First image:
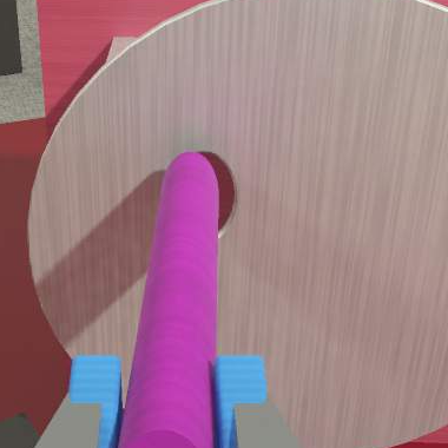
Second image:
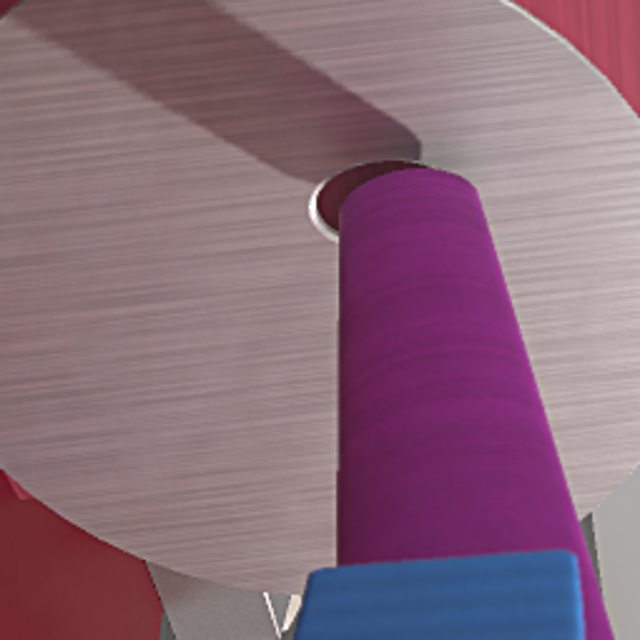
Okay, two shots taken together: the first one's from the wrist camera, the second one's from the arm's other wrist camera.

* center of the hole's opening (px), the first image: [202, 198]
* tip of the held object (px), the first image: [189, 196]
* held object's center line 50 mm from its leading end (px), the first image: [179, 307]
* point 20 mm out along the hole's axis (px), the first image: [199, 245]
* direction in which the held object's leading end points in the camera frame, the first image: [0.05, -0.45, 0.89]
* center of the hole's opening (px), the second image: [387, 206]
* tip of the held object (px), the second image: [410, 209]
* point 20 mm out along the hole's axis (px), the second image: [375, 274]
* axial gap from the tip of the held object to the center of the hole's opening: 7.3 mm
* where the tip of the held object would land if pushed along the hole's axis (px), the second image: [413, 187]
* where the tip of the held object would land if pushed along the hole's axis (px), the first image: [191, 180]
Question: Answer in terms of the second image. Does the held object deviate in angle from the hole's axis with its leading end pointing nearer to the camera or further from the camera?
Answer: further
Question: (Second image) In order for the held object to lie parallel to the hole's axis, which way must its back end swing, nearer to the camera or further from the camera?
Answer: further
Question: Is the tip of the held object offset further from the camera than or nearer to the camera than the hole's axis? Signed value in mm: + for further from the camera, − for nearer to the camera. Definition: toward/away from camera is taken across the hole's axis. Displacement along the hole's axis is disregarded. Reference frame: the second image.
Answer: -3.8
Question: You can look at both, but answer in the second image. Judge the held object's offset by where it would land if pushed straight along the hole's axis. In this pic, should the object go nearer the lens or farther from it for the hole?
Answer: Farther
